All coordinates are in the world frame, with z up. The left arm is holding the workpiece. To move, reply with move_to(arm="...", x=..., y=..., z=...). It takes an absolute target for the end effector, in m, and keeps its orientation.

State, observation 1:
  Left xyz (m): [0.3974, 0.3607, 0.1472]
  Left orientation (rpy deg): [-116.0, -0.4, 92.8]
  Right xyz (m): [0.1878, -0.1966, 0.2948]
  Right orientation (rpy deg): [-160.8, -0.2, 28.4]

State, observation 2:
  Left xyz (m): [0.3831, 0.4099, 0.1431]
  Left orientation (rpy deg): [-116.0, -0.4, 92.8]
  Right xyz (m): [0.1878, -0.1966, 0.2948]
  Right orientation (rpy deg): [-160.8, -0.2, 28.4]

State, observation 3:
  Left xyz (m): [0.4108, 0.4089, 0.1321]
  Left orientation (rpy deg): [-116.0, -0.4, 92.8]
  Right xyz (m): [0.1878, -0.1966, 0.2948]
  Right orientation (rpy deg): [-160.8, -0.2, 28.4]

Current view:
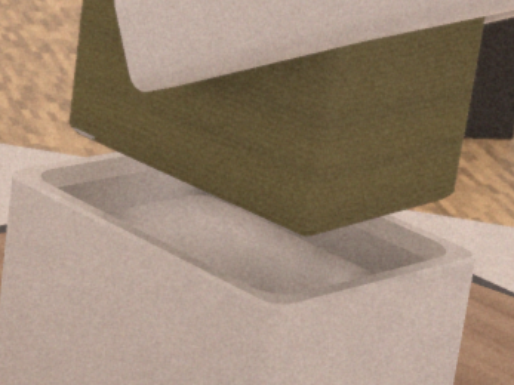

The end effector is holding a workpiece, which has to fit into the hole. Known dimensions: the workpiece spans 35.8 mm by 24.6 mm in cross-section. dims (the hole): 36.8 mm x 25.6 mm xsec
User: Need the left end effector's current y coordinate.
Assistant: 0.4089
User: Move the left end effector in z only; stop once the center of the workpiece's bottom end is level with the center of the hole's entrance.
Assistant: move_to(arm="left", x=0.4108, y=0.4089, z=0.1242)
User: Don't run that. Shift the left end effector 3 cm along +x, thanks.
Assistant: move_to(arm="left", x=0.4408, y=0.4089, z=0.1321)
